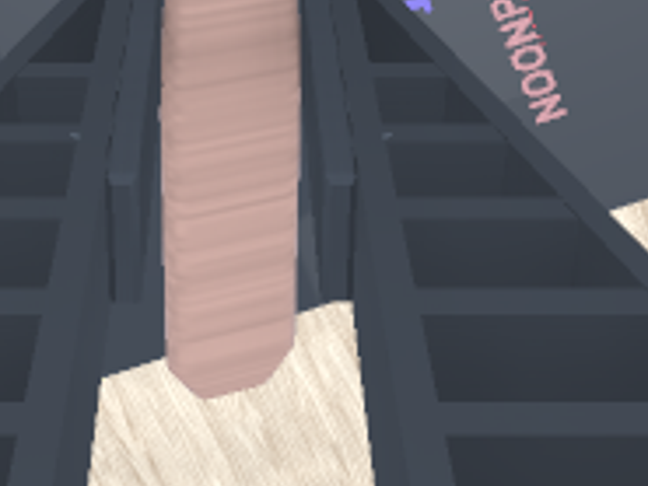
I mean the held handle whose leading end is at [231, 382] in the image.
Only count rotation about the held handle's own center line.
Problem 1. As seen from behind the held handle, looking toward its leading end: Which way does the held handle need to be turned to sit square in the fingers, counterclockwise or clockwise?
Clockwise
